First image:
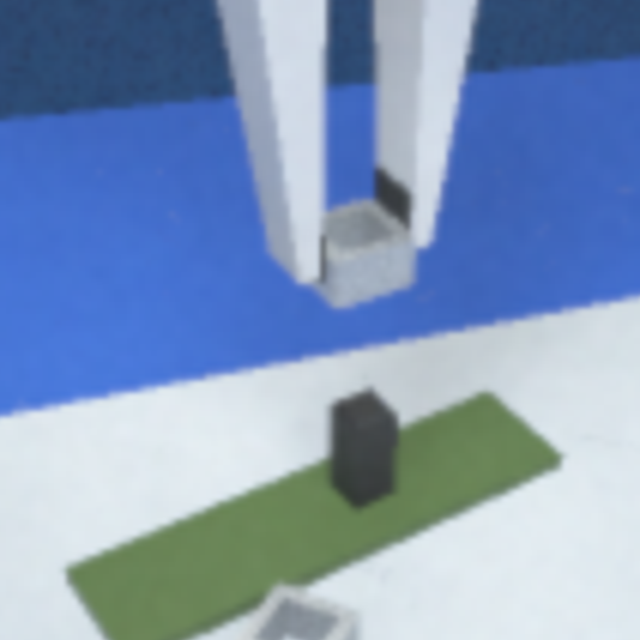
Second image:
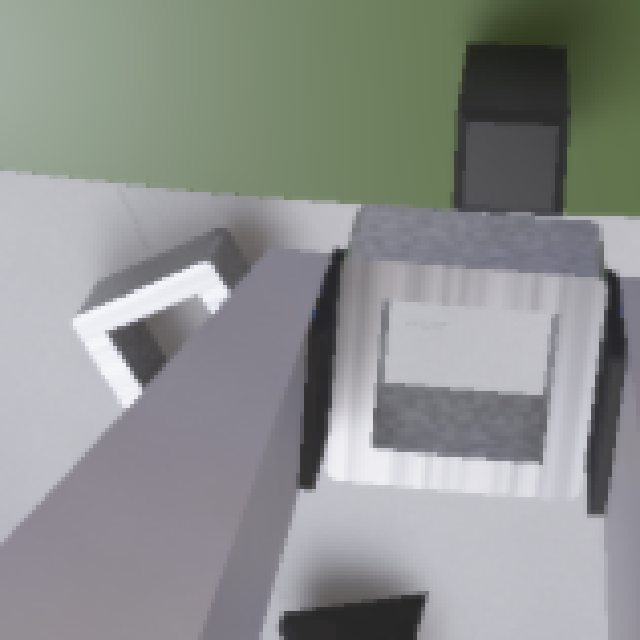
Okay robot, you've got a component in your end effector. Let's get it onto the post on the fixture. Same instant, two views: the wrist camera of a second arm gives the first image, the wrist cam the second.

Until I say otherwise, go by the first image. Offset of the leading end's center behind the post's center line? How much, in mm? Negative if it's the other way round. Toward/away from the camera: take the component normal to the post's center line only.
-2

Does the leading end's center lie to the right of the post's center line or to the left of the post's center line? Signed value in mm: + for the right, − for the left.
-2

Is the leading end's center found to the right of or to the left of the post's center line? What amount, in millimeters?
left, 2 mm

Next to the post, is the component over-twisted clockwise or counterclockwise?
clockwise

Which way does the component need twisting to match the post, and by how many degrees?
Counterclockwise, 2°
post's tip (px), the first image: x=362, y=404
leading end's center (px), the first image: x=353, y=275
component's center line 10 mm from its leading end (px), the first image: x=353, y=235
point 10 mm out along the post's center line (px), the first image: x=362, y=368
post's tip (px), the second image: x=510, y=166
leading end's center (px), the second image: x=470, y=319
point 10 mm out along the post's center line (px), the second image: x=508, y=202
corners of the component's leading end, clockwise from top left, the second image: x=358, y=200, x=602, y=220, x=577, y=431, x=342, y=410
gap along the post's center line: 36 mm
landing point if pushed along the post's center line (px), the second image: x=484, y=167
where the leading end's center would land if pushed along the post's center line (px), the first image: x=353, y=409
